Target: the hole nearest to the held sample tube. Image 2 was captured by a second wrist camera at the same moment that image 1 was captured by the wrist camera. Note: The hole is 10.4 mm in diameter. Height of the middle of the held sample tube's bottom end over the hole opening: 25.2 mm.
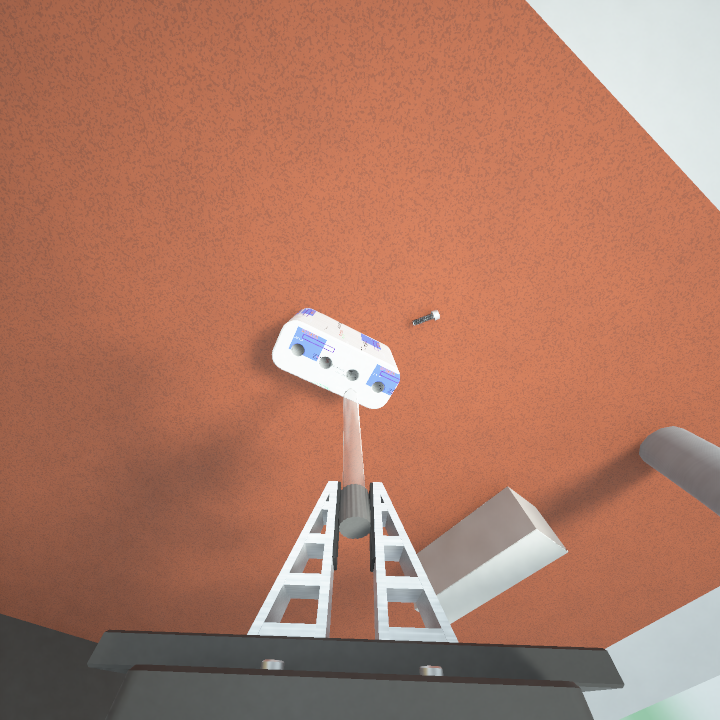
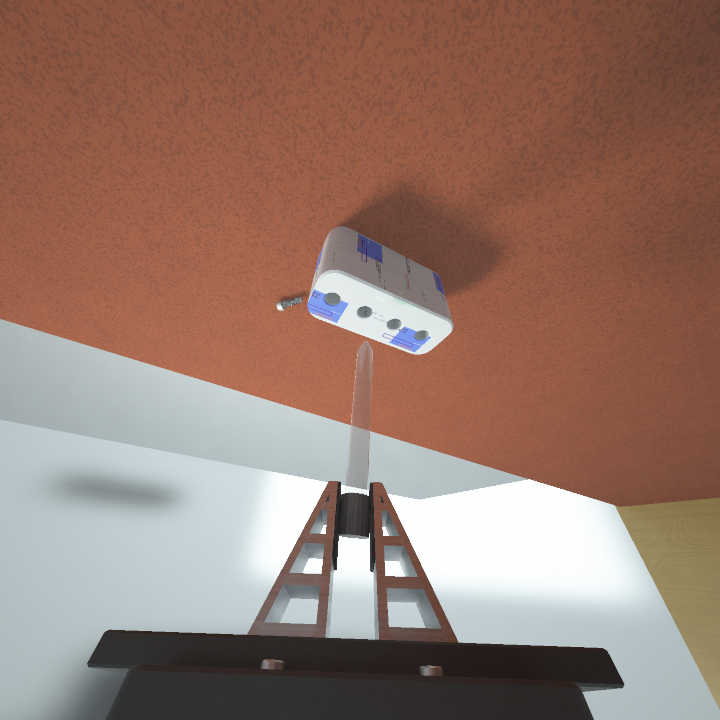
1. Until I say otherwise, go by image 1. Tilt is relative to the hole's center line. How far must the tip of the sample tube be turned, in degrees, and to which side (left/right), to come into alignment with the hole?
2 degrees, right

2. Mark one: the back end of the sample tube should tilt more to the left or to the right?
left

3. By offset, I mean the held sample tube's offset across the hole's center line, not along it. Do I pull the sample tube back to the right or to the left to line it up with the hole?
right

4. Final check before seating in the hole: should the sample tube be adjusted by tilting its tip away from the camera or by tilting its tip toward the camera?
It should be adjusted by tilting its tip 2° away from the camera.

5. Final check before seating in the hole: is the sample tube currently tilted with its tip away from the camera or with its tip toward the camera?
It is tilted with its tip 2° toward the camera.
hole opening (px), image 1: (352, 375)
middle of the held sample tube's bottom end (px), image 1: (350, 389)
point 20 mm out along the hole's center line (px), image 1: (351, 387)
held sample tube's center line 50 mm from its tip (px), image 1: (352, 436)
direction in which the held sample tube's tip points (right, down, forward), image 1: [-0.03, -0.37, 0.93]
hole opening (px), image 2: (364, 312)
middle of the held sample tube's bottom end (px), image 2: (365, 341)
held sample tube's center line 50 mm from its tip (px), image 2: (361, 416)
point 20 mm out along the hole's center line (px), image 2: (364, 334)
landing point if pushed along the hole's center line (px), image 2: (366, 313)
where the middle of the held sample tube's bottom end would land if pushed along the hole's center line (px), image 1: (350, 374)

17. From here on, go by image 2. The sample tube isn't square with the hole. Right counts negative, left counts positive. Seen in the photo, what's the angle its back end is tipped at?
2°

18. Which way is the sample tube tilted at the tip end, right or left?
Right
